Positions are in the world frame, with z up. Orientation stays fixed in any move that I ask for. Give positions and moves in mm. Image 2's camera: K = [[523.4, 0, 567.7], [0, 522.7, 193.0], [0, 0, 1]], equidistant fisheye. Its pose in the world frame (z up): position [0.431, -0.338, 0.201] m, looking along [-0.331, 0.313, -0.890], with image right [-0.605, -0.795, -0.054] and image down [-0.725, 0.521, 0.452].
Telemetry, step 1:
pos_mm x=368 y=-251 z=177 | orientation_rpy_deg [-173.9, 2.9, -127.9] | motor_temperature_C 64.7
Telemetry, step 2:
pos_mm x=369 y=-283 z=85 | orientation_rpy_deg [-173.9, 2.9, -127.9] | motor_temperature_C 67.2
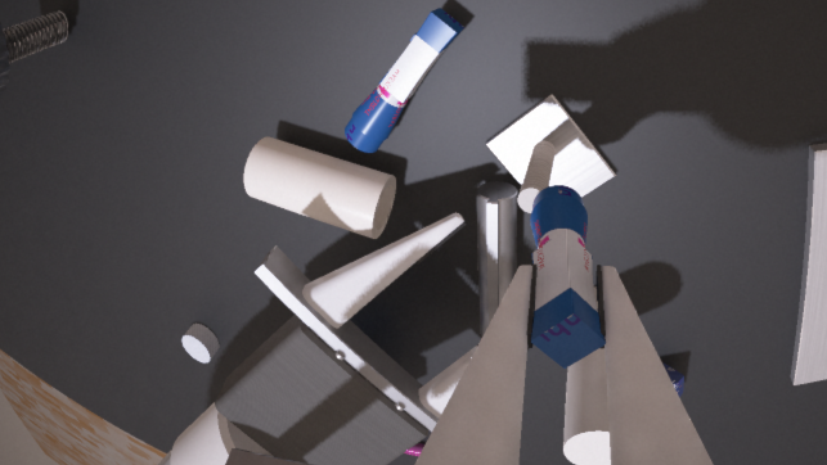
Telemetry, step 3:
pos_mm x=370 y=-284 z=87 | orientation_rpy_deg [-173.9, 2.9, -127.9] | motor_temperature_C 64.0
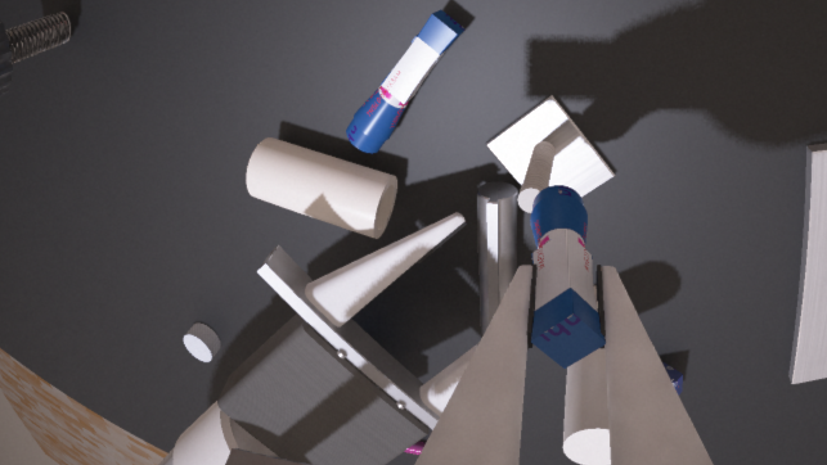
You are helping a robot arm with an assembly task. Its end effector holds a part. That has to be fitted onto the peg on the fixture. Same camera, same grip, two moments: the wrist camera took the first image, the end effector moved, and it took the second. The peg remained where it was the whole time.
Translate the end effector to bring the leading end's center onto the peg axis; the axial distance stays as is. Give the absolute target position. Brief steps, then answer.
Now at x=370 y=-284 z=87
Move by x=6 y=7 z=0
x: 370 + 6 = 376
y: -284 + 7 = -277
z: 87 + 0 = 87
=> x=376 y=-277 z=87

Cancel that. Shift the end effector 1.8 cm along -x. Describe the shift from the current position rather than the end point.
x=-18 y=0 z=0

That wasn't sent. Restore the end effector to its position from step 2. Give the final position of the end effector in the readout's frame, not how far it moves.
x=369 y=-283 z=85
